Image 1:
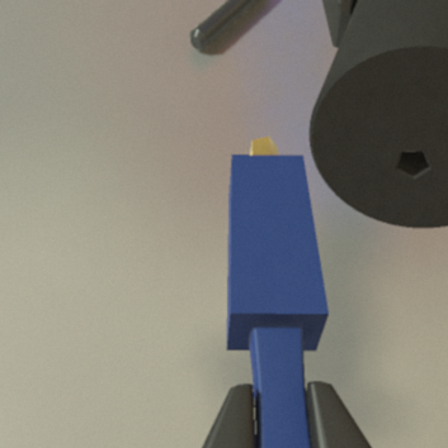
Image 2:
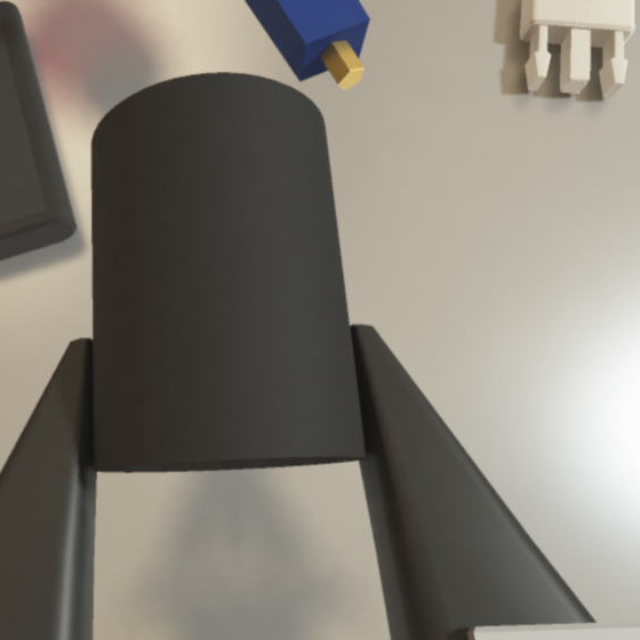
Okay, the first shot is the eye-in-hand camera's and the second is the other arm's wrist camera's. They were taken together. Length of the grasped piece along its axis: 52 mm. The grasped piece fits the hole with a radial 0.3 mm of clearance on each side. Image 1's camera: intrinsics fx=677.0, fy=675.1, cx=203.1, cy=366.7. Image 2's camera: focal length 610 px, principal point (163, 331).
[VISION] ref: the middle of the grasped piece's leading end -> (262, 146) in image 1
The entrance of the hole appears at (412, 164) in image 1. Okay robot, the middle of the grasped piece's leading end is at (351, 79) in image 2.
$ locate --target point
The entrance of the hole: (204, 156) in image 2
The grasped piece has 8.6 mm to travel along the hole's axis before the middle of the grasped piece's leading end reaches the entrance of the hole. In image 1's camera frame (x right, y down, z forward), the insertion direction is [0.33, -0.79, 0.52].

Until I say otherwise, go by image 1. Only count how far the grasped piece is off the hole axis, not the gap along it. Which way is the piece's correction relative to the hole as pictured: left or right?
Right

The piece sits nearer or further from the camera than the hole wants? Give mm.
Nearer, 2 mm.

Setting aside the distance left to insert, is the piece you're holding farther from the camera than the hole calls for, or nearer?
Nearer

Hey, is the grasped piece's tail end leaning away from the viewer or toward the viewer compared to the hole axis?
Away

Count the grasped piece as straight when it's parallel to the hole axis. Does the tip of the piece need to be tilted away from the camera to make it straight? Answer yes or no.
yes

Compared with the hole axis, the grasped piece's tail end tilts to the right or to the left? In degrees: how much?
20 degrees right

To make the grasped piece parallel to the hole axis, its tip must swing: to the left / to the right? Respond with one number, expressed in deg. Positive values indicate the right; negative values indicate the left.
+20

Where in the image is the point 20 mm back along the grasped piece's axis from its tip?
(270, 256)

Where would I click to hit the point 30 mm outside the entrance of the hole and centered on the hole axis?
(373, 311)

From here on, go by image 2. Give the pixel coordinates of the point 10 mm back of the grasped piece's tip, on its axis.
(319, 30)

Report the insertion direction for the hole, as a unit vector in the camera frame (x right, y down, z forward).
[0.04, 0.97, -0.26]

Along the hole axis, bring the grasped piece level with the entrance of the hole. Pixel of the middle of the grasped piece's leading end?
(358, 132)

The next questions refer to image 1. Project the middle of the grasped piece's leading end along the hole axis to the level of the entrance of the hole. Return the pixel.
(278, 111)

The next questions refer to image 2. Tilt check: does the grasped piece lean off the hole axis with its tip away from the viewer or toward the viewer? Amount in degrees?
1 degree toward
